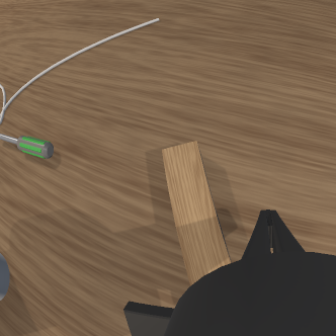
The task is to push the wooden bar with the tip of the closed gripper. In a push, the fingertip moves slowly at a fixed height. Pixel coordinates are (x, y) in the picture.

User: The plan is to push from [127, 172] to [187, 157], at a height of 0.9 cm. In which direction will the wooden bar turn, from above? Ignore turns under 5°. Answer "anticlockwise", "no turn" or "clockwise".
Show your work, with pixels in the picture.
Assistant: In the picture, it goes mostly right.
The center of mass is at [198, 223].
The push's line passes above the center of mass.
Pushing right, above the center of mass, turns it clockwise.
Answer: clockwise
